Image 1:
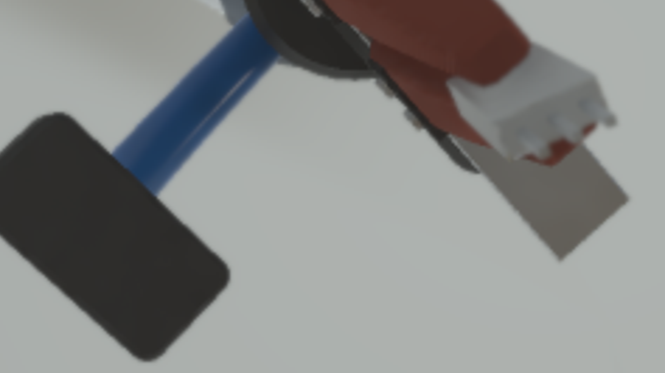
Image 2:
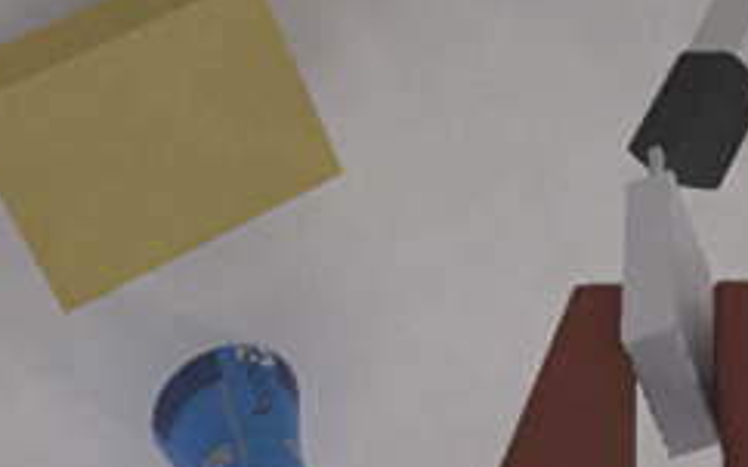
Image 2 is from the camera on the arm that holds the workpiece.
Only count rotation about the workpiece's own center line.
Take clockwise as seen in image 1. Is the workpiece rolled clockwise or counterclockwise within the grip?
clockwise
